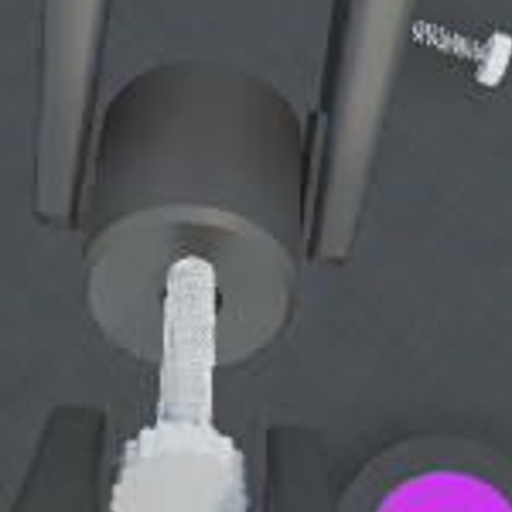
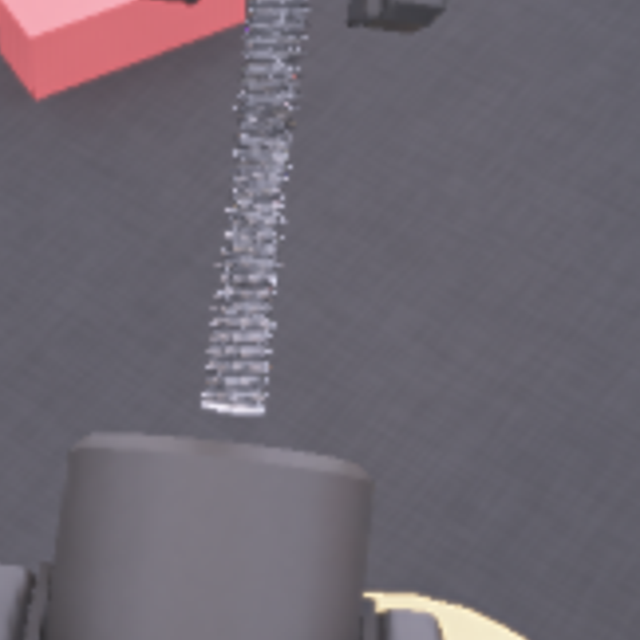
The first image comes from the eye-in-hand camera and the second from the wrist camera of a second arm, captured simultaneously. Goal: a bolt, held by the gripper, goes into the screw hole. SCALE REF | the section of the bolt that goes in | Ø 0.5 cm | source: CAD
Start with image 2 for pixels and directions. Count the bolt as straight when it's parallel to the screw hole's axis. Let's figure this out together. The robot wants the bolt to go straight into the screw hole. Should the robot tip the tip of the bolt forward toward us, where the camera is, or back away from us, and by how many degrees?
Forward toward us, 10.6 degrees.
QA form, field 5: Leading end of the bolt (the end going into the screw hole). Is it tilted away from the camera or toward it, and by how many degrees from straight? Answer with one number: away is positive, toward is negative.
10.6°
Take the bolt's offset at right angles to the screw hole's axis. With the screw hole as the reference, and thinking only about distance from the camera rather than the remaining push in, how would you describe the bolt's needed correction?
Further from the camera
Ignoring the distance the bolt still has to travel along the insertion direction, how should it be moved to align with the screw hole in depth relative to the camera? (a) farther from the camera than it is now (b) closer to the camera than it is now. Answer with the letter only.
a
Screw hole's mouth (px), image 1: (191, 299)
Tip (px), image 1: (191, 277)
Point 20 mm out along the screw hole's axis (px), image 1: (179, 441)
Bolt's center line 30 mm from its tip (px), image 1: (182, 457)
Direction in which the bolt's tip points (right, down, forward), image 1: [-0.01, -0.40, 0.92]
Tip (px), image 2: (232, 410)
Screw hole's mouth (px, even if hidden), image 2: (217, 452)
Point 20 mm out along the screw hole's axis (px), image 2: (246, 199)
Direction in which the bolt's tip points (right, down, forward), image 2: [-0.11, 0.99, -0.06]
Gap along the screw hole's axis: 2.8 mm
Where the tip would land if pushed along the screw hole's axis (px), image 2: (228, 447)
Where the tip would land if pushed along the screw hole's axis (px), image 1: (193, 258)
